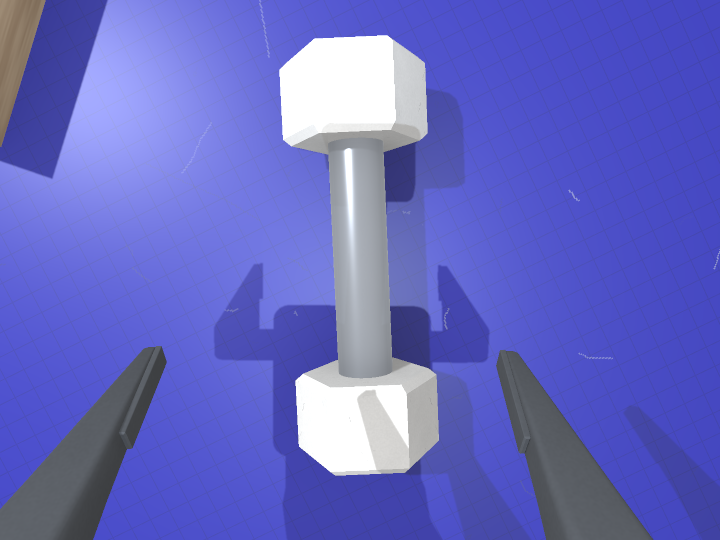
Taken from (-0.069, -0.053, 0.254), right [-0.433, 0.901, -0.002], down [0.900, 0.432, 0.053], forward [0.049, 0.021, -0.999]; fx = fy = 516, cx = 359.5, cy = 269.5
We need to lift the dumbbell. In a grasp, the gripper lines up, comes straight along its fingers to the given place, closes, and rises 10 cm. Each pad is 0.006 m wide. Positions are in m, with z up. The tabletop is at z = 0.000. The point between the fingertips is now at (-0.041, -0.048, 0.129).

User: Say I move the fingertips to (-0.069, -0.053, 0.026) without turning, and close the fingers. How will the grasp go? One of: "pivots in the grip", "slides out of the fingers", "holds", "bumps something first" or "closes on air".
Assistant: holds

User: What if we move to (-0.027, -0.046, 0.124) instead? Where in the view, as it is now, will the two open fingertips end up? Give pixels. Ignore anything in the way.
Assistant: (157, 401) and (474, 405)

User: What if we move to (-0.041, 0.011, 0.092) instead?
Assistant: (377, 408) and (633, 411)
